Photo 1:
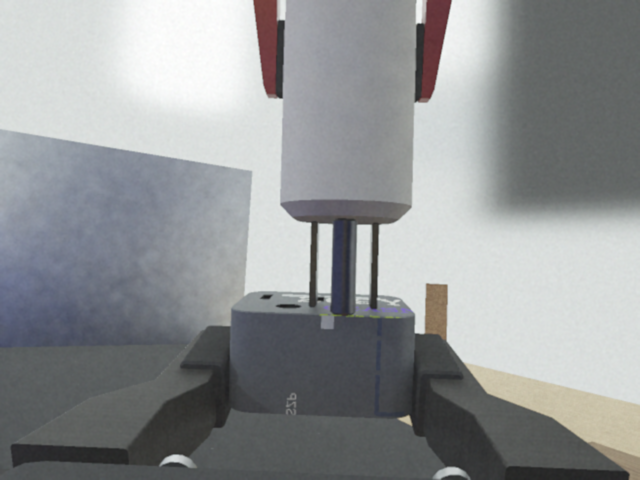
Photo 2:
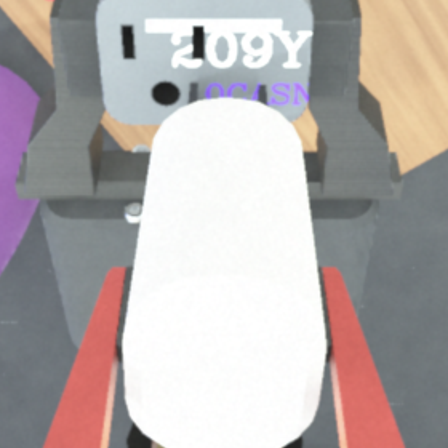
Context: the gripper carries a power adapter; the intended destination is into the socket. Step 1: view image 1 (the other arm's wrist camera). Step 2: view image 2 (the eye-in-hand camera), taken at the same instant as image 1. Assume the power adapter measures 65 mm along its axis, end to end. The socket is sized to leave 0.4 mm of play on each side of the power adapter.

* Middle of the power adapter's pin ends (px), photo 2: [226, 120]
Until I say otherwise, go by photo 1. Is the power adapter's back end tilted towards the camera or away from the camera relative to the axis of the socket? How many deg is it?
Away, 3°
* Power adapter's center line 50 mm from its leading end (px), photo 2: [224, 305]
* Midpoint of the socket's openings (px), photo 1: [291, 301]
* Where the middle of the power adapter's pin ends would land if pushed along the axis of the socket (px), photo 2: [226, 118]
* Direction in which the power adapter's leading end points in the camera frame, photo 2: [0.01, -0.53, 0.85]
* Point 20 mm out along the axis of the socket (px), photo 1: [293, 213]
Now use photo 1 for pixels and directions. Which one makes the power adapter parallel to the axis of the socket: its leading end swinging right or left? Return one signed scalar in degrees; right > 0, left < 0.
0
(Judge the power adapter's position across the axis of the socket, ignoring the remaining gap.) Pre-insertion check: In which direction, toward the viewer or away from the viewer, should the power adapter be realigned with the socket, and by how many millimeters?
Away from the viewer, 12 mm
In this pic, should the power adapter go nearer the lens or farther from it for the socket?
Farther
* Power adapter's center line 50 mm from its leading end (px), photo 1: [349, 64]
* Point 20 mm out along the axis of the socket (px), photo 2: [157, 129]
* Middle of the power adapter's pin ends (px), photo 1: [342, 310]
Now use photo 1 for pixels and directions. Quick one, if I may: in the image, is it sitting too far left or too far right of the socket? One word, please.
right
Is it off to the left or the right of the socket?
right
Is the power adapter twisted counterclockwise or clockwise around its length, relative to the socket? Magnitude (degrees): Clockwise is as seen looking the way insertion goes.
Clockwise, 2°
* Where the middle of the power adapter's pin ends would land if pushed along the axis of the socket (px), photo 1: [342, 313]
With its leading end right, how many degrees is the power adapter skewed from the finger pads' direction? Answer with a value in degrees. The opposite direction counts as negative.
+1
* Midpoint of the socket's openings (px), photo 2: [164, 66]
